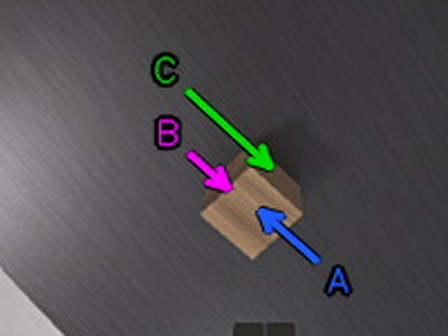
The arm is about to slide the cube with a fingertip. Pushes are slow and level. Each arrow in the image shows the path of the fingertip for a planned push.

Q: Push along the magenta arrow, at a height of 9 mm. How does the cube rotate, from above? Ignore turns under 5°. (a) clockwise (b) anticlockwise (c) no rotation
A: b
